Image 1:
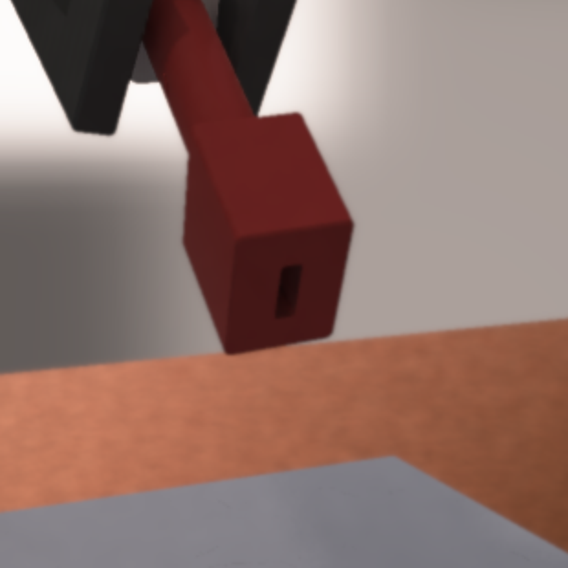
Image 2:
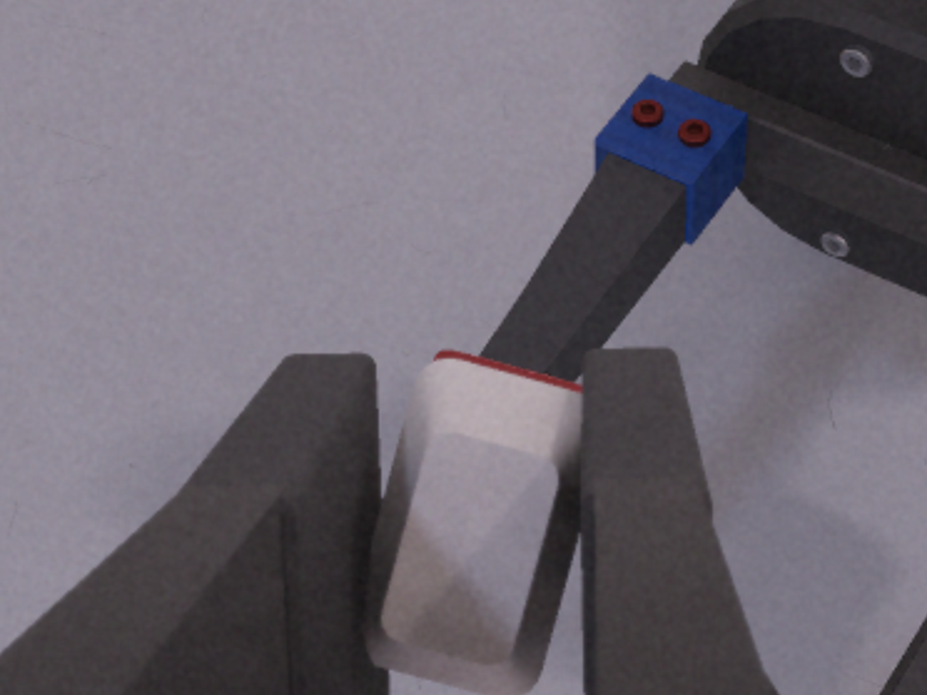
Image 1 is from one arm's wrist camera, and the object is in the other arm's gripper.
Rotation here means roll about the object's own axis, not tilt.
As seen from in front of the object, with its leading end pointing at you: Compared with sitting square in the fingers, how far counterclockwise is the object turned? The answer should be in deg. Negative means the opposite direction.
16
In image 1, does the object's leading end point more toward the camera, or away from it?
Toward
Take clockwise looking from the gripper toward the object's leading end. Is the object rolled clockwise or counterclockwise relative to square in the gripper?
Clockwise
